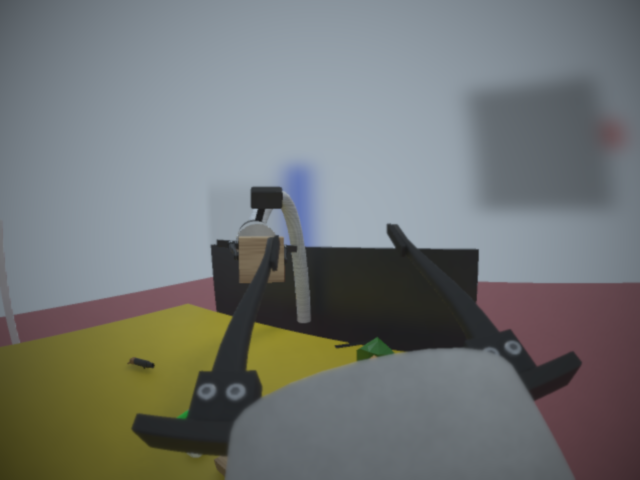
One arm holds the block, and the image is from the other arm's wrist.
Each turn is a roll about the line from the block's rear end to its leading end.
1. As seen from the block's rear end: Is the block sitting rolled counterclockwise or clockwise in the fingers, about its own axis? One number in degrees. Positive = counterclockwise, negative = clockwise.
-5

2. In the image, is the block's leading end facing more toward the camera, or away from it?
toward
